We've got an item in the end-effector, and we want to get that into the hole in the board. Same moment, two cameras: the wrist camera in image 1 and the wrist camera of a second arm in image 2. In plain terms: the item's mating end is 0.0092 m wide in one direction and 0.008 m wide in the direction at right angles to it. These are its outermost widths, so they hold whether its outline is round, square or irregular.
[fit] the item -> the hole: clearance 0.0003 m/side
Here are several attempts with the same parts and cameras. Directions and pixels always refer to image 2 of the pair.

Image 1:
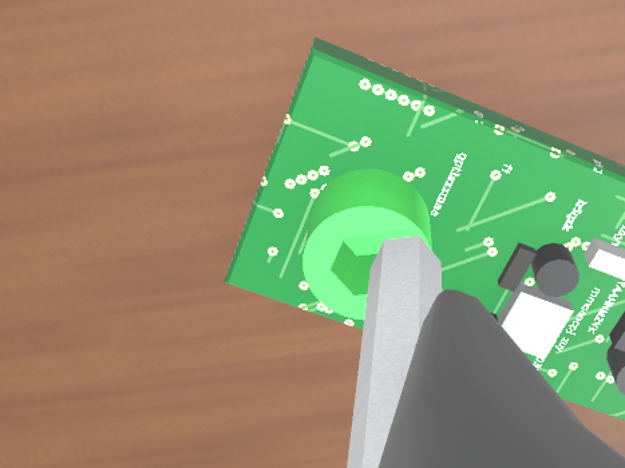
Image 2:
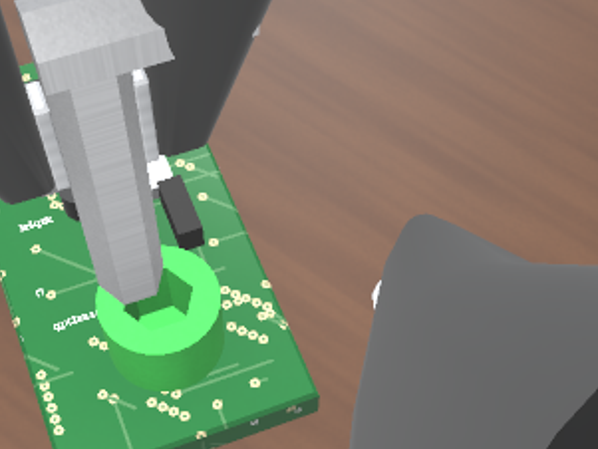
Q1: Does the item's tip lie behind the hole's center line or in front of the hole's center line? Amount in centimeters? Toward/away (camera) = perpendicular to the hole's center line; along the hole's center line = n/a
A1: 0.40 cm behind
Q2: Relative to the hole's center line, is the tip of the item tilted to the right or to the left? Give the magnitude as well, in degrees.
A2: 0°

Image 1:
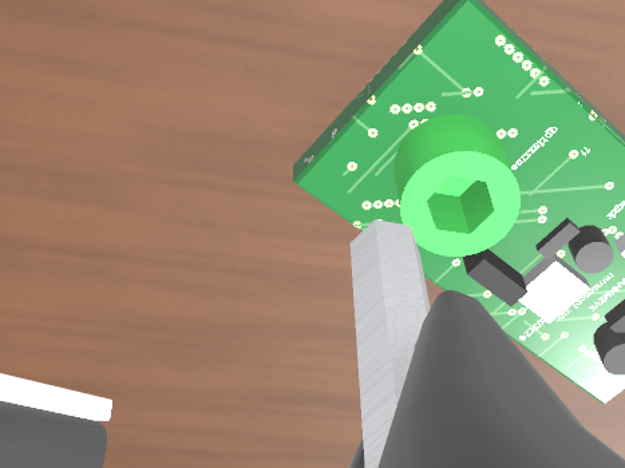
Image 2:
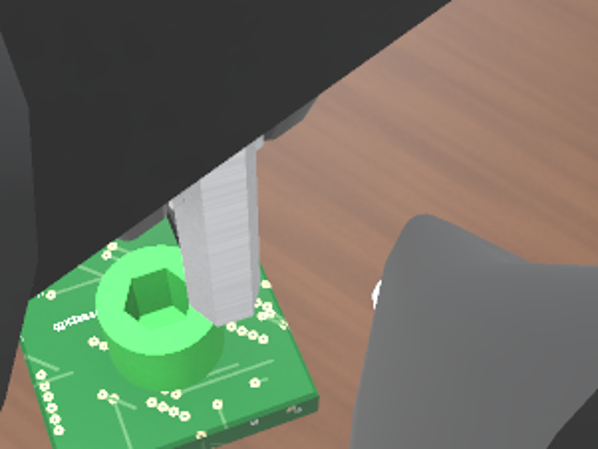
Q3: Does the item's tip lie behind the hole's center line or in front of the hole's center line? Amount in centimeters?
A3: 0.75 cm in front
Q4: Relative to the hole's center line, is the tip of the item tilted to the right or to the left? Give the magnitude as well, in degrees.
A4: 0°

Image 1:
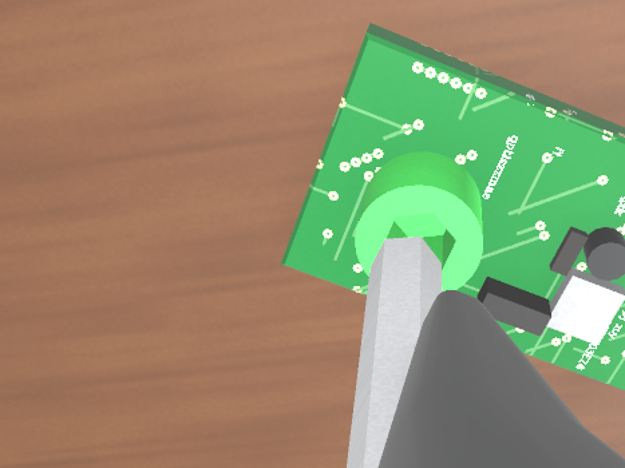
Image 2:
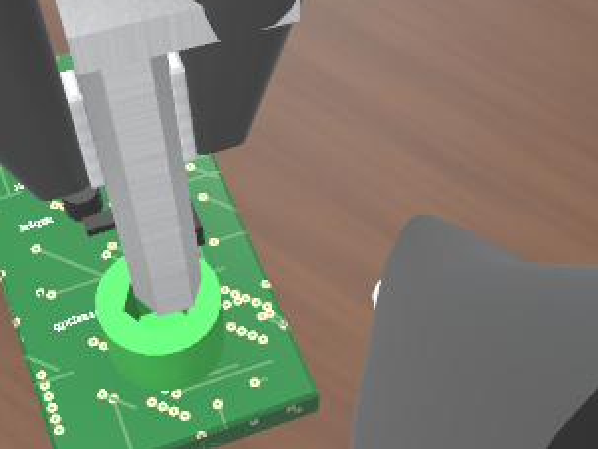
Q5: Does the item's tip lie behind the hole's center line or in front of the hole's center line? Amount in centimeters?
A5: 0.08 cm in front
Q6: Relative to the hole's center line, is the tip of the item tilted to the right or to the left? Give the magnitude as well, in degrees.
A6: 1° right

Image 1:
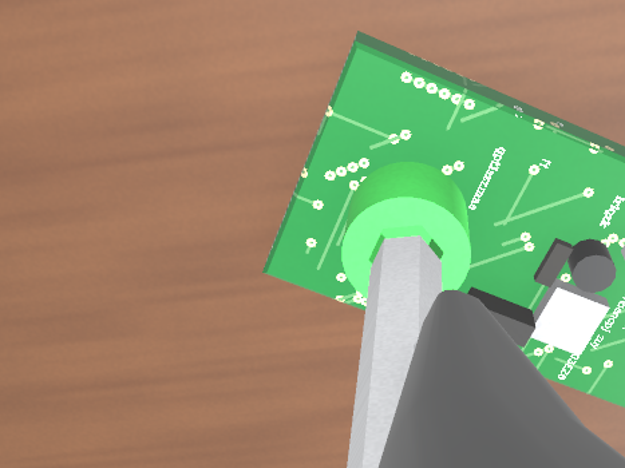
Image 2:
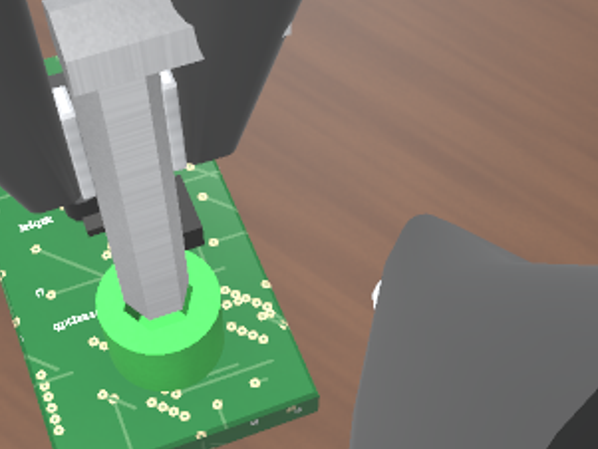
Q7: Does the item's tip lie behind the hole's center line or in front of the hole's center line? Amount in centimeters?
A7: 0.00 cm
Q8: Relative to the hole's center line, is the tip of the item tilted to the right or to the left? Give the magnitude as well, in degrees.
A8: 0°

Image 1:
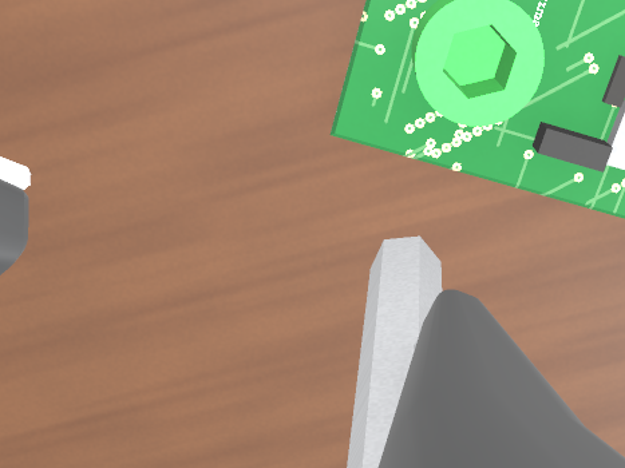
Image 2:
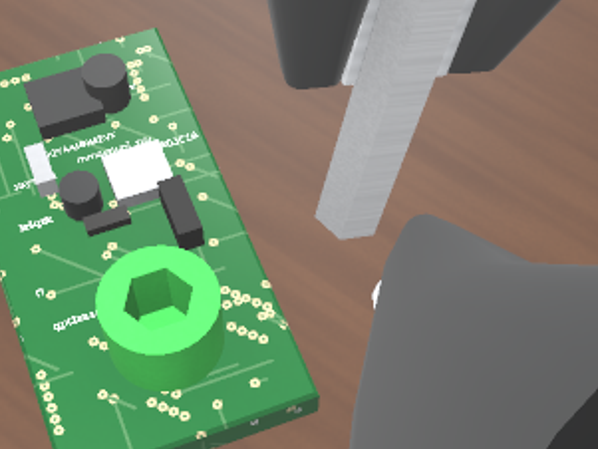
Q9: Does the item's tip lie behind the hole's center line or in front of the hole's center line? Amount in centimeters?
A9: 0.57 cm behind
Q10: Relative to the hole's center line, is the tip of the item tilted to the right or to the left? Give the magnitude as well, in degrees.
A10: 8° left
